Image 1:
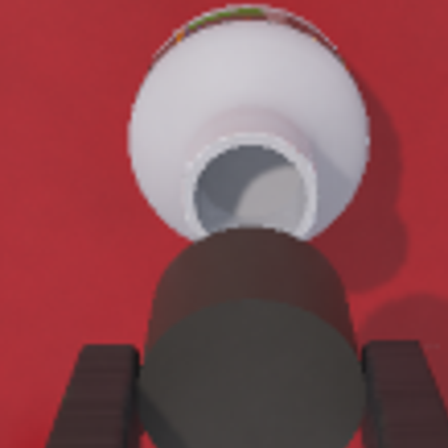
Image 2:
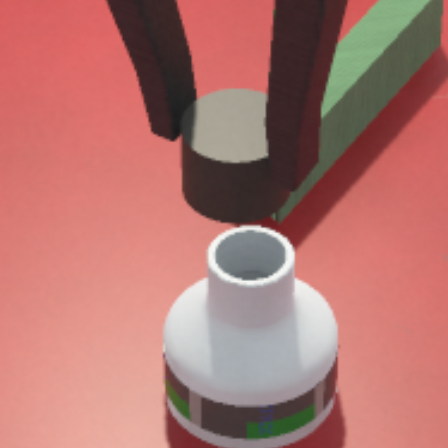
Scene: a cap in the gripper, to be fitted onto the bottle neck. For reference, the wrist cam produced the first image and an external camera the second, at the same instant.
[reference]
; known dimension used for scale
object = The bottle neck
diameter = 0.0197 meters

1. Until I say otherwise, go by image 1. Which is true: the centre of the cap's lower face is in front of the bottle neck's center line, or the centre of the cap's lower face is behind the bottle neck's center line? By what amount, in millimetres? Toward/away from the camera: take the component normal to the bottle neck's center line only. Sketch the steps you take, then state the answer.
Image 1: leading end at (250, 316), bottle neck at (250, 199)
Image 2: leading end at (236, 187), bottle neck at (250, 255)
Let g be the gap along the axis, d the offset away from image 1's camera, and s the offset to the right in image 1
s ≈ -0.3 mm
In image 1 it looks 13.9 mm out along the axis: 0.37 g + 0.93 d = 13.9
In image 2 it looks 14.7 mm out along the axis: 0.72 g - 0.59 d - 0.37 s = 14.7
Solving: g = 24.5 mm, d = 5.2 mm
Answer: Behind, 5.2 mm
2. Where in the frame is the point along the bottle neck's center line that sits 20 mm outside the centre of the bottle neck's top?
(251, 260)
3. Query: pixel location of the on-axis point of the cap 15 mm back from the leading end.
(251, 386)
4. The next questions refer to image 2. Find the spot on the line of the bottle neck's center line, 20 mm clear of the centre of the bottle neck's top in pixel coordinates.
(250, 189)
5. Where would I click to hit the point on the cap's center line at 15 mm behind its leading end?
(236, 135)
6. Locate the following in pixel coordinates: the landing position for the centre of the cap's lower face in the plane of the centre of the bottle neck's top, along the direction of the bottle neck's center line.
(236, 268)
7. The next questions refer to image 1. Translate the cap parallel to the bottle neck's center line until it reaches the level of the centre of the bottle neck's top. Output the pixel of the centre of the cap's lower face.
(248, 233)
